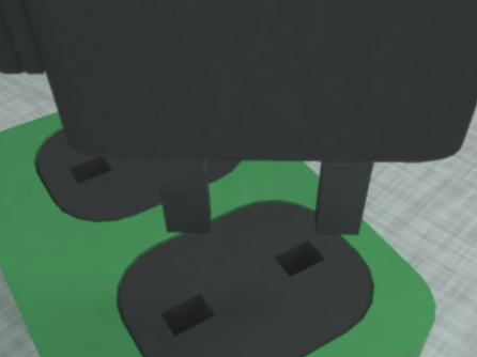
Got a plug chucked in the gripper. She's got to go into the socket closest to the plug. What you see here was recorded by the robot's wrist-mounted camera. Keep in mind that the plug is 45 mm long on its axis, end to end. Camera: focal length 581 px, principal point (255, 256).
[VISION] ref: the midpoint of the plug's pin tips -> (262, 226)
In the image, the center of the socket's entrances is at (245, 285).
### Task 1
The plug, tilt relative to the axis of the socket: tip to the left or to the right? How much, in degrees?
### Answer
0°
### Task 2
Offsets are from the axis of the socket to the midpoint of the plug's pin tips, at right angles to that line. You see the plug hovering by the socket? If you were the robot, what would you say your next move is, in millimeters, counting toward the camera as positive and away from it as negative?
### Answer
+0.7 mm
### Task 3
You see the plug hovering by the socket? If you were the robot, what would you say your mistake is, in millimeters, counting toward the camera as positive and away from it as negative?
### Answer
-0.7 mm
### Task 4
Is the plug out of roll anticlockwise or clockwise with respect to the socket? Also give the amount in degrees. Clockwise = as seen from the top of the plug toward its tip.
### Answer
33° clockwise
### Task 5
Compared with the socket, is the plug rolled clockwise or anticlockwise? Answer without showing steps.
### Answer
Clockwise
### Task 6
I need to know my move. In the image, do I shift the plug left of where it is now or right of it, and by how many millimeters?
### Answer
Left of it, 2.8 mm
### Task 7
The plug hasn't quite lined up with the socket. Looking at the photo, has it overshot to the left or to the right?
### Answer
It has overshot to the right.
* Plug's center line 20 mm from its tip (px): (264, 117)
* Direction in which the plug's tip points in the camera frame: [0.00, 0.63, 0.78]
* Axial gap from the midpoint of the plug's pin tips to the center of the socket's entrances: 13.9 mm
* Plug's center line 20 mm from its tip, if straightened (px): (263, 116)
